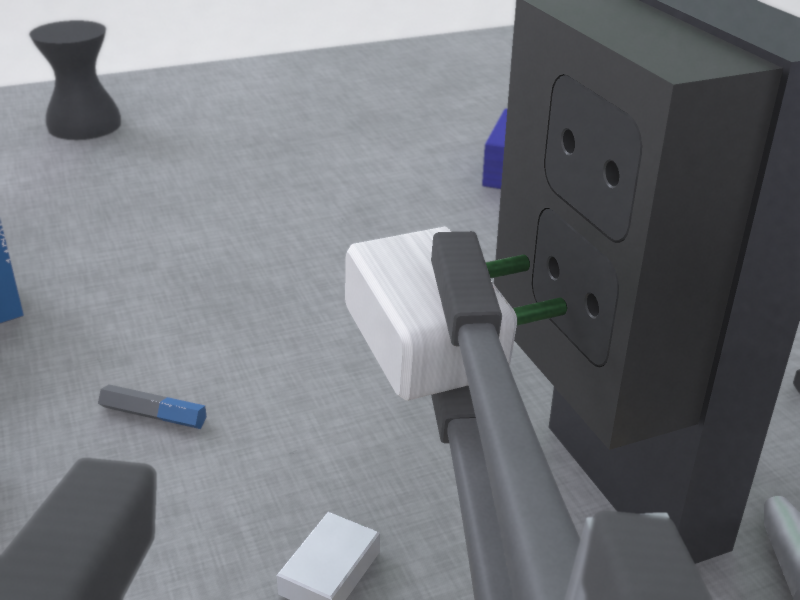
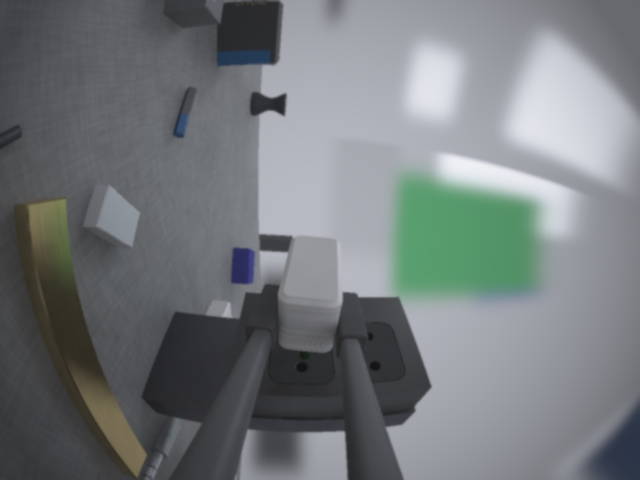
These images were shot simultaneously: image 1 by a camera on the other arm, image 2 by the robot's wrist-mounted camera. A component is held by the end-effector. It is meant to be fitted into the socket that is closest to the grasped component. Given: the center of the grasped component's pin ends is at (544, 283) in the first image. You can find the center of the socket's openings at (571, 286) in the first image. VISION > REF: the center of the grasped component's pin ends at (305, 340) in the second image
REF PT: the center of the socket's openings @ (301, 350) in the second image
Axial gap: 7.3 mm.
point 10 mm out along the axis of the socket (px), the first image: (537, 293)
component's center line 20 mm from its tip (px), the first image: (473, 299)
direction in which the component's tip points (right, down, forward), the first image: [0.92, -0.20, 0.33]
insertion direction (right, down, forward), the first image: [0.92, -0.20, 0.33]
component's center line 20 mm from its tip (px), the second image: (308, 312)
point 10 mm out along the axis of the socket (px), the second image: (302, 338)
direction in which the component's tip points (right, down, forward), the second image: [-0.09, 0.85, 0.52]
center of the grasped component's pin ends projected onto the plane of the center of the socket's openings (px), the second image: (305, 348)
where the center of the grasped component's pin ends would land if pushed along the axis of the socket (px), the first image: (570, 277)
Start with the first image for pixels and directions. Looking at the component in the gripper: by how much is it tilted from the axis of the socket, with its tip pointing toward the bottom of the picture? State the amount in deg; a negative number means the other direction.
0
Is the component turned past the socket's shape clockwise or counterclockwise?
clockwise
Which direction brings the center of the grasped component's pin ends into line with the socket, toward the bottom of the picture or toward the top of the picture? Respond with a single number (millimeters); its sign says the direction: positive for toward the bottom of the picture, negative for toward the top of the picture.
2.1
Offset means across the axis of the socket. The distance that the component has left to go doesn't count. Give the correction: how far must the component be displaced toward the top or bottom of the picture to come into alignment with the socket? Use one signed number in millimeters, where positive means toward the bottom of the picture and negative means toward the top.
+2.1 mm
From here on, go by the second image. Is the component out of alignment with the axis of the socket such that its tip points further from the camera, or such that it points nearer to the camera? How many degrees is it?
0°
